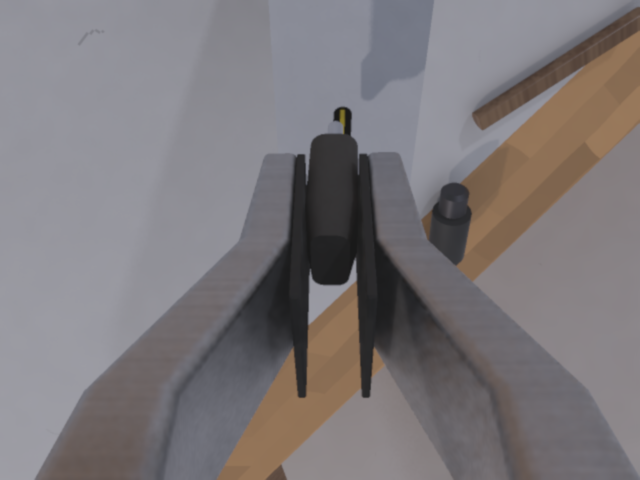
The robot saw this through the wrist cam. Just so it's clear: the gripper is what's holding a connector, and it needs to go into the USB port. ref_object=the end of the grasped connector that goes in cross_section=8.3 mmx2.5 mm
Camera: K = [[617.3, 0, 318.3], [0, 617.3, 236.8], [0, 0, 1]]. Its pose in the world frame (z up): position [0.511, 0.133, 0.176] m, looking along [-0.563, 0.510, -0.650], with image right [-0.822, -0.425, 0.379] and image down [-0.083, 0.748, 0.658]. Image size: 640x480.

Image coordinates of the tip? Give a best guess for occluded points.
(335, 141)

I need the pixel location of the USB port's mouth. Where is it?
(342, 128)

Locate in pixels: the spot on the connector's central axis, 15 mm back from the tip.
(332, 200)

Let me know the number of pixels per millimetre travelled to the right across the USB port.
5.6

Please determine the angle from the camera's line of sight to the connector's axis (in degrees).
36

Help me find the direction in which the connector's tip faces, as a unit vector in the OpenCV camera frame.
[0.04, -0.70, 0.71]

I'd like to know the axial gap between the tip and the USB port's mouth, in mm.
8

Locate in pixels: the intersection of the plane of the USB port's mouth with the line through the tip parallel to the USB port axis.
(335, 115)

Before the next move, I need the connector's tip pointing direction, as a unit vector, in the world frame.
[-0.38, -0.18, -0.91]

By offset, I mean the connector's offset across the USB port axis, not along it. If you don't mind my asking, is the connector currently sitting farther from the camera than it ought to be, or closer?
closer

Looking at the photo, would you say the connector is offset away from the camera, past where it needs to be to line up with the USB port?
No

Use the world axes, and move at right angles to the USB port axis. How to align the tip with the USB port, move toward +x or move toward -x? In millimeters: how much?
2 mm -x

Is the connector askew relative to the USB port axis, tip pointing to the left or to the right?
Right

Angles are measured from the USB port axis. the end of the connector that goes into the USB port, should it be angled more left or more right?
left

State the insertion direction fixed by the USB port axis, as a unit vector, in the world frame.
[-0.34, -0.18, -0.92]

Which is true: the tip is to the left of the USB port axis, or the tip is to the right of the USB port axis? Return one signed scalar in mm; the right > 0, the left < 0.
-1
